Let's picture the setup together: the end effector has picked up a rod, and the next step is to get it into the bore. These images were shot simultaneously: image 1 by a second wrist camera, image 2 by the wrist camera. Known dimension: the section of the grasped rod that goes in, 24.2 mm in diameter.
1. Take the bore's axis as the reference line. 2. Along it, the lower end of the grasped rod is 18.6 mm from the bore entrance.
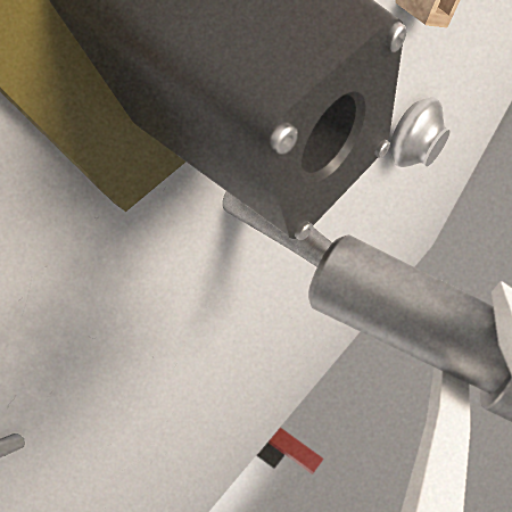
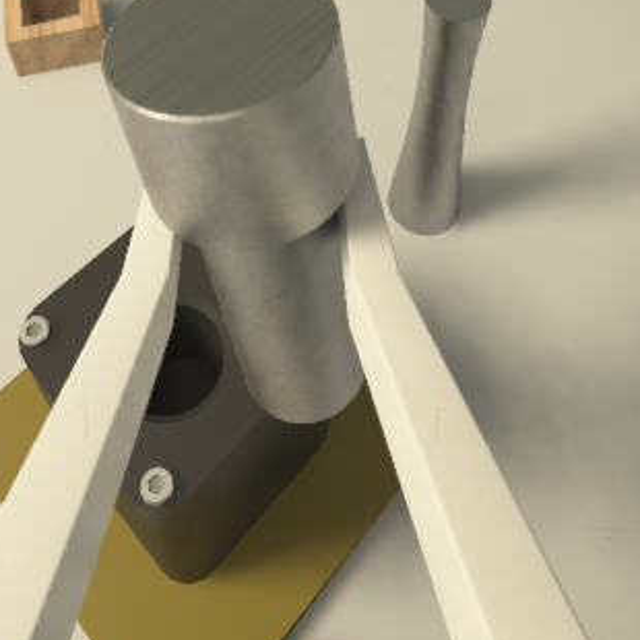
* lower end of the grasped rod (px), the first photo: (325, 268)
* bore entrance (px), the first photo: (334, 139)
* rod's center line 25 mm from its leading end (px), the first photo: (402, 306)
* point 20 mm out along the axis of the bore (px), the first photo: (391, 181)
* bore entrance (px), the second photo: (168, 353)
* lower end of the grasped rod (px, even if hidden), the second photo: (305, 365)
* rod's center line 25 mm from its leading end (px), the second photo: (286, 291)
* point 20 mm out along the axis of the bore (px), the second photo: (157, 313)
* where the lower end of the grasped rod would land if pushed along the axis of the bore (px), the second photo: (306, 401)
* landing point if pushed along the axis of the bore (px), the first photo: (274, 231)

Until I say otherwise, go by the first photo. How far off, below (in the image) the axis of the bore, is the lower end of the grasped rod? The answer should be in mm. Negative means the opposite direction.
31.7

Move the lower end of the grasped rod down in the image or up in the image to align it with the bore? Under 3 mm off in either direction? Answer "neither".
up

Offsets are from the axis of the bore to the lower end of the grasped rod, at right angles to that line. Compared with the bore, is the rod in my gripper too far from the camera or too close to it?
It's too far from the camera.

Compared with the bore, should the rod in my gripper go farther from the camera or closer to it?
It should go closer to the camera.

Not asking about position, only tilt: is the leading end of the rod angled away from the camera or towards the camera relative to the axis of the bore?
towards
